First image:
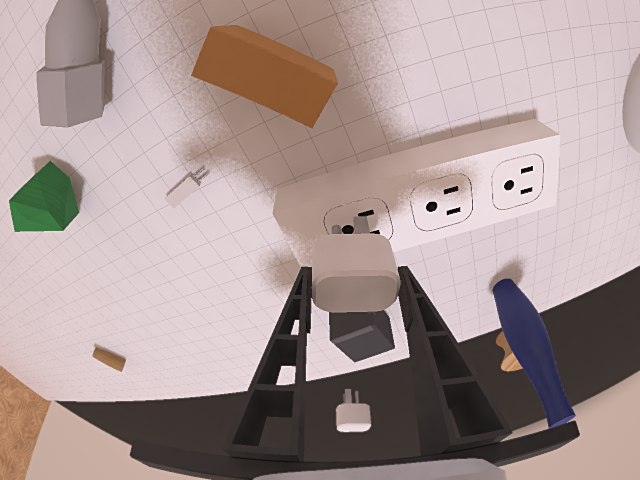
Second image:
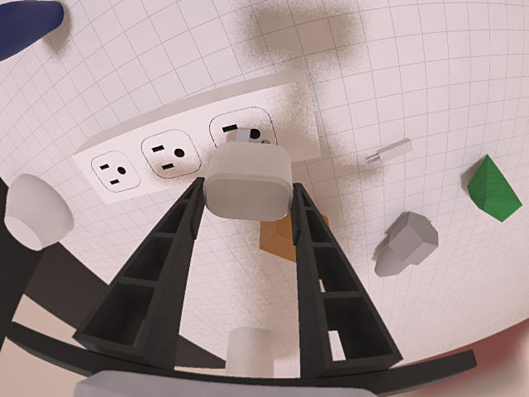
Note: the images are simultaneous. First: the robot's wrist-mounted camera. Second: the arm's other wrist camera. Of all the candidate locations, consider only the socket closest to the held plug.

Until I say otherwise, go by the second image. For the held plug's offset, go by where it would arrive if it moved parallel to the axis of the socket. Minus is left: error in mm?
6 mm
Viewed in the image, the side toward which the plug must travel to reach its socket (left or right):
Left
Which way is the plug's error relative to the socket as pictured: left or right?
Right
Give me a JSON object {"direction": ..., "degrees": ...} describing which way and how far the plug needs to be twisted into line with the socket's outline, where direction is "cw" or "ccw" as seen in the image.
{"direction": "ccw", "degrees": 19}
